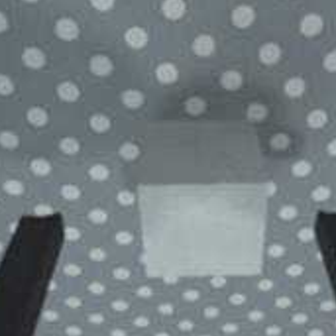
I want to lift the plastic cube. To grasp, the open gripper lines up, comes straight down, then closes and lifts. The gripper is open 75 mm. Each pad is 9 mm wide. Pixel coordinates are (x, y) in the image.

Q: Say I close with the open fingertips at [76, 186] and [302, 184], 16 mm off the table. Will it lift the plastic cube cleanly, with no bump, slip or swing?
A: Yes.
